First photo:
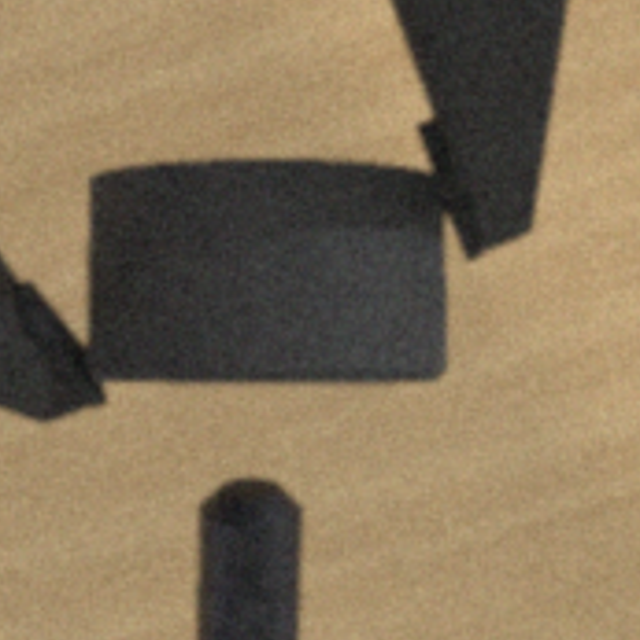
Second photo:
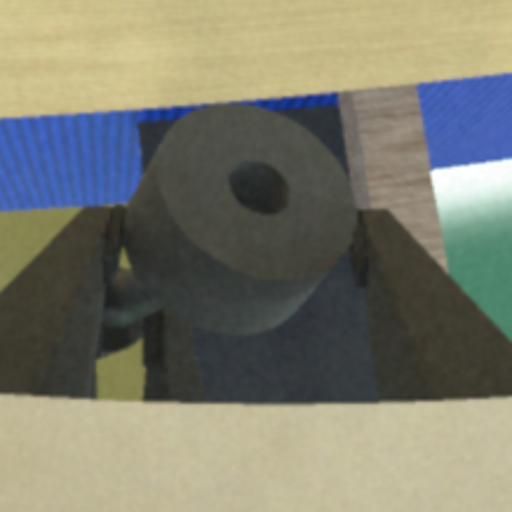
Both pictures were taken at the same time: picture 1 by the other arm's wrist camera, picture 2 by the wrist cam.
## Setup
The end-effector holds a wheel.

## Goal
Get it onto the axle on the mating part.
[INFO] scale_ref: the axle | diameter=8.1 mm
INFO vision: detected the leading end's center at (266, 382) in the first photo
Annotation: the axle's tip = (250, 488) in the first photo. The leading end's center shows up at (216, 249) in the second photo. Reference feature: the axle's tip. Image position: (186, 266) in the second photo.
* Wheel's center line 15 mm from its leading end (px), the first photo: (267, 184)
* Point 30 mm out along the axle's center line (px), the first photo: (258, 96)
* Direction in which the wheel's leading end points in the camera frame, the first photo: [0.00, 1.00, -0.07]
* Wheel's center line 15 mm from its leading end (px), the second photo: (259, 188)
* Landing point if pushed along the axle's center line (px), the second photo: (193, 262)
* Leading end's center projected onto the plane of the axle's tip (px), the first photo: (264, 485)

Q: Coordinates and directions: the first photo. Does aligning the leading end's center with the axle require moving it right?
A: No

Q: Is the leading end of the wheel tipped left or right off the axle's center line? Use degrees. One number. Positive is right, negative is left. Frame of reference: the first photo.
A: 1.1

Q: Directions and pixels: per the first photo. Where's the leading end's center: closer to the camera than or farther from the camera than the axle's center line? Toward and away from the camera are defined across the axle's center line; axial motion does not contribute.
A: Farther

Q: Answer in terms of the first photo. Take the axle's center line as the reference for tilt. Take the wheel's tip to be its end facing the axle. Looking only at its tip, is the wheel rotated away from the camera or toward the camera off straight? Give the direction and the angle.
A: Toward the camera, 18.5°

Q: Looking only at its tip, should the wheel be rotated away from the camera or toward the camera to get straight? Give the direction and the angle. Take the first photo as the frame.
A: Away from the camera, 18.5°
